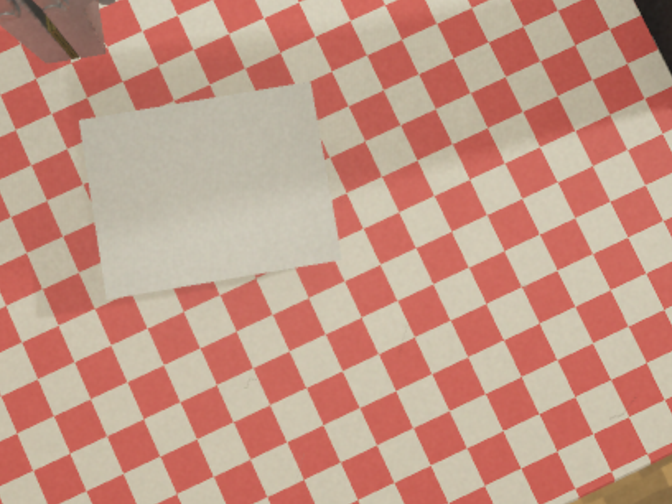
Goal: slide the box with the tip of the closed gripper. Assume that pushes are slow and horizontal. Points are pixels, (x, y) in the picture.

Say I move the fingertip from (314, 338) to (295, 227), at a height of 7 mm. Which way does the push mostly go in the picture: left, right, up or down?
up

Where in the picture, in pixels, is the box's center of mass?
(211, 193)

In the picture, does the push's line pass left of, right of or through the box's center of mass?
Right of it

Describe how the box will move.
It slides, and turns counterclockwise by about 20° (seen from above).
